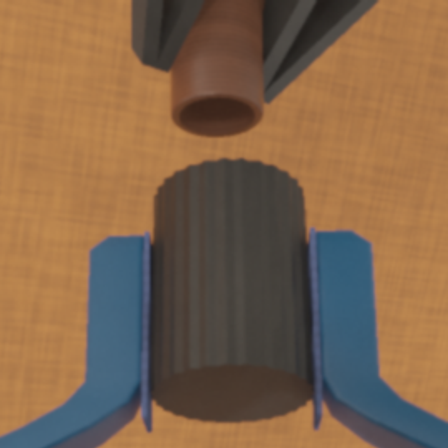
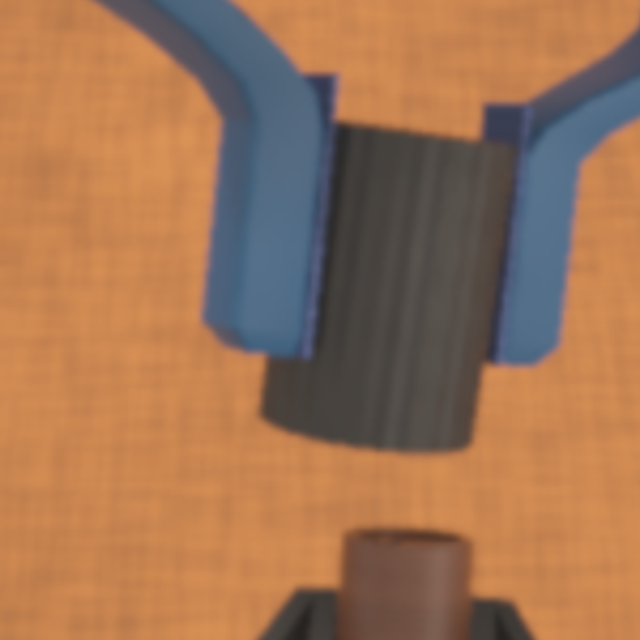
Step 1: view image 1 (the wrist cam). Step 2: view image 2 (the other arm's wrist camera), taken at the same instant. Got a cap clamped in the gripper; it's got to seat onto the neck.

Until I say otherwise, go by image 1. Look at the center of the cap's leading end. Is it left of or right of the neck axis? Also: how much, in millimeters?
Right, 1.3 mm
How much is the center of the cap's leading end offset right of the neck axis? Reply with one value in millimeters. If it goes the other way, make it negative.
1.3
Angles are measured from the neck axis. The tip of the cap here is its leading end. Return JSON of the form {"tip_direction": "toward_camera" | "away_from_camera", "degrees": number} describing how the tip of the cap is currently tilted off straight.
{"tip_direction": "away_from_camera", "degrees": 9.0}
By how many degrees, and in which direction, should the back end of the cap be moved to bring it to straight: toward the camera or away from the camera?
9.0°, away from the camera
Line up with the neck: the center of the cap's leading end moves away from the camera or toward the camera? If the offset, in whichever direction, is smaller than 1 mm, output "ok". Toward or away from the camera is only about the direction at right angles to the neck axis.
Toward
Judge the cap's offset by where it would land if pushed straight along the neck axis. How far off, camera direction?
5.6 mm too far from the camera.
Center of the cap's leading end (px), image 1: (229, 201)
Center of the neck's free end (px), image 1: (217, 116)
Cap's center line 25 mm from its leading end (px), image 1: (232, 391)
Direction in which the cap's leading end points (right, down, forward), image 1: [0.00, -0.93, 0.36]
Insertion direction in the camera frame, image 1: [0.00, -0.98, 0.21]
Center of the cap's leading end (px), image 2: (365, 427)
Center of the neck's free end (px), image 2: (408, 535)
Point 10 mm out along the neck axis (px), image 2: (415, 414)
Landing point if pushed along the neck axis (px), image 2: (359, 526)
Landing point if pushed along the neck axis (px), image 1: (228, 138)
